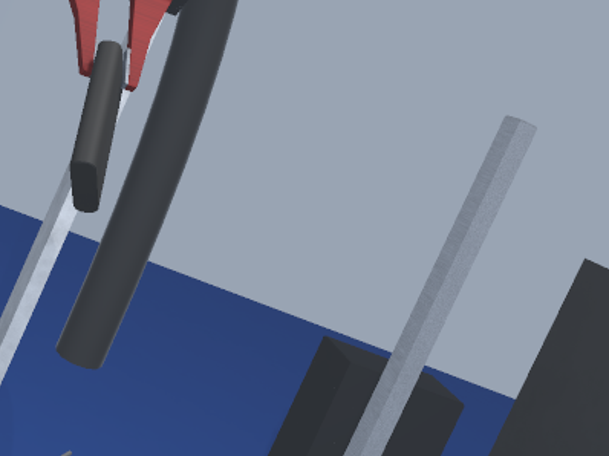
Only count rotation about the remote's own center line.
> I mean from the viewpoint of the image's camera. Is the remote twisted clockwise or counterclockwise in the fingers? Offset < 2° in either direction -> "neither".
Counterclockwise
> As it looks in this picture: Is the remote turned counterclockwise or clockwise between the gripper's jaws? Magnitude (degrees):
26° counterclockwise
